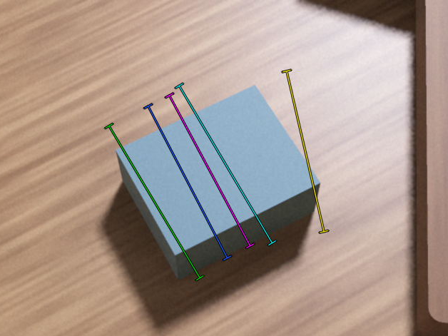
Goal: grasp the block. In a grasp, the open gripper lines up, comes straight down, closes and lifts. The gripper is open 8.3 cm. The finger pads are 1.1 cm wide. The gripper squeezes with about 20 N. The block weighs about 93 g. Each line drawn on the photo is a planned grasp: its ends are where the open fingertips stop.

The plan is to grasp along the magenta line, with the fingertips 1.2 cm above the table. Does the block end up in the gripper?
Yes
